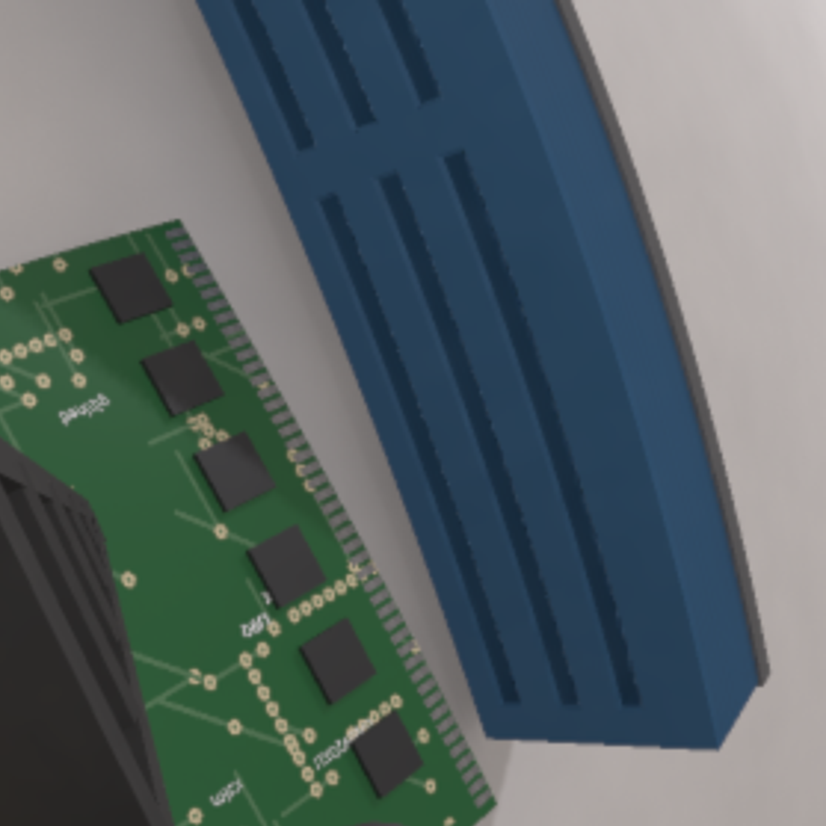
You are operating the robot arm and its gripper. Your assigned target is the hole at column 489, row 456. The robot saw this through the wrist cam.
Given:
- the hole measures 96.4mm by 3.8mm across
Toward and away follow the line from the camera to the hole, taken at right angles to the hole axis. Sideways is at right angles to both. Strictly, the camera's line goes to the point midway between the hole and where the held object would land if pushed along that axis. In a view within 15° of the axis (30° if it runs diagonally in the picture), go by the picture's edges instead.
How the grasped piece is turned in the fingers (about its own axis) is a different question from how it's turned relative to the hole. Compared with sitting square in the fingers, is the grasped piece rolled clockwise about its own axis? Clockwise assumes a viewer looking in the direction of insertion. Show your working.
Across its leading end, its midline runs from (186, 234) to (487, 790)
Square in the fingers, that would run from (237, 200) to (426, 791)
So it's rolled about 16° counterclockwise
Final answer: No
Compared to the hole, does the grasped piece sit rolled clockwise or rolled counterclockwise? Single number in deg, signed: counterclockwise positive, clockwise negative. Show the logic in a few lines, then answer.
Across its leading end, its midline runs from (186, 234) to (487, 790)
Matched to the hole, that would run from (237, 200) to (427, 791)
So it's rolled about 16° counterclockwise
Final answer: 16
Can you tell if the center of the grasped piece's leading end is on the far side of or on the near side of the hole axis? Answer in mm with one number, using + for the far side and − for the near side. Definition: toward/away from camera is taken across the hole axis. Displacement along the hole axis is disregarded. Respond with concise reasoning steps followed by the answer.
Leading end at (342, 510), hole at (489, 456)
Gap along the axis ≈ 38.5 mm
Pushed straight in, it lands at (475, 410)
Its miss has a component of 17.8 px to the near side
Scale that way ≈ 4.82 px/mm
Offset = 17.8 / 4.82 = 3.7 mm
Final answer: -3.7
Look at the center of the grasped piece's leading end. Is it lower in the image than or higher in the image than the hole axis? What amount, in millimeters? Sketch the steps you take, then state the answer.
Leading end at (342, 510), hole at (489, 456)
Gap along the axis ≈ 38.5 mm
Pushed straight in, it lands at (475, 410)
Its miss has a component of 44.9 px toward the top of the picture
Scale that way ≈ 6.17 px/mm
Offset = 44.9 / 6.17 = 7.3 mm
Final answer: Higher, 7.3 mm
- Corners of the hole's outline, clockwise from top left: (377, 183), (395, 176), (577, 704), (559, 704)
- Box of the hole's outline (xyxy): [377, 176, 577, 704]
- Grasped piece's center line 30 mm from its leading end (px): (184, 597)
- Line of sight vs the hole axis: 38 degrees
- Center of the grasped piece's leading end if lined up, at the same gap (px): (359, 562)
